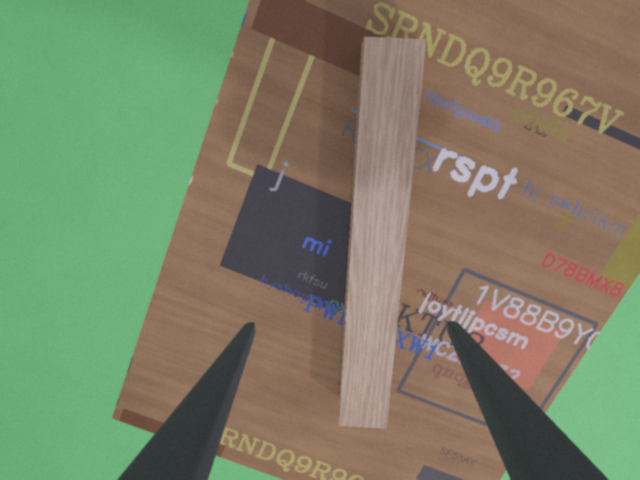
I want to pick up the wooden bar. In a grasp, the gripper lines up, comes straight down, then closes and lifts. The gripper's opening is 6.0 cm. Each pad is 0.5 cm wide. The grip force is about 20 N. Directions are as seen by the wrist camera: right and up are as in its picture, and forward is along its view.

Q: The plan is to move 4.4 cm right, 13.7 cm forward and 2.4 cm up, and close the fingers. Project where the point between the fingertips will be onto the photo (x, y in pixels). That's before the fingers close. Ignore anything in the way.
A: (408, 245)

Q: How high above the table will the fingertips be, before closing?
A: 0.8 cm

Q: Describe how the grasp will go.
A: A finger hits the wooden bar on the way in.
